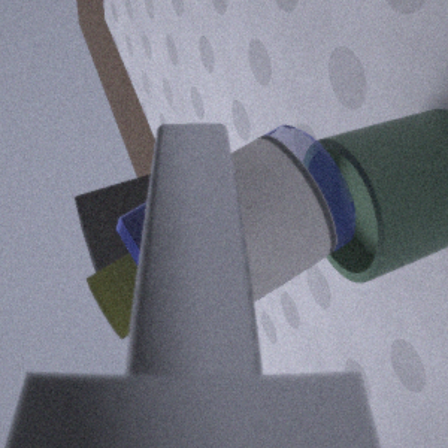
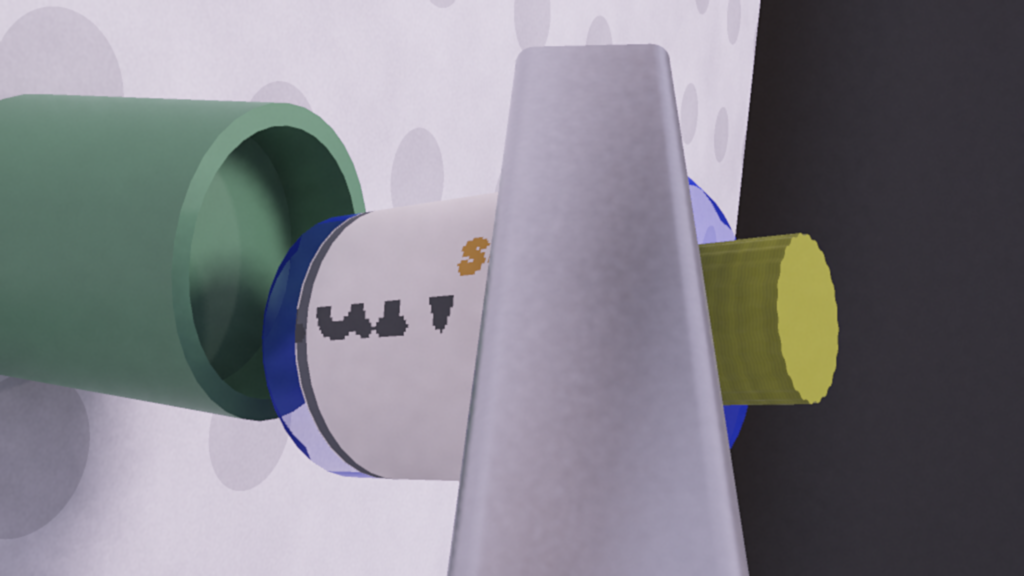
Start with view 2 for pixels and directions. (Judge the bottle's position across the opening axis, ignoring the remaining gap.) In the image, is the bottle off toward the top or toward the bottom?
Bottom
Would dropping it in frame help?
No
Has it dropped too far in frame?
Yes
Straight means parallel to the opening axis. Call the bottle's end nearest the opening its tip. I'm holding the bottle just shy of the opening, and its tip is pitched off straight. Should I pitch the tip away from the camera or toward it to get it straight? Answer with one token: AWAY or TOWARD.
TOWARD
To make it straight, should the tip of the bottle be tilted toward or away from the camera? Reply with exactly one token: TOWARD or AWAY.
TOWARD
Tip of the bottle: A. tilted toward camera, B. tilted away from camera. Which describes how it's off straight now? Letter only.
B
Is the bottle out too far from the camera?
Yes
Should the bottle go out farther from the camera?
No
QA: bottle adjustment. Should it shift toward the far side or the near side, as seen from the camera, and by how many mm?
Near side, 7 mm
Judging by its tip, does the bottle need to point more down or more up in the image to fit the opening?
up
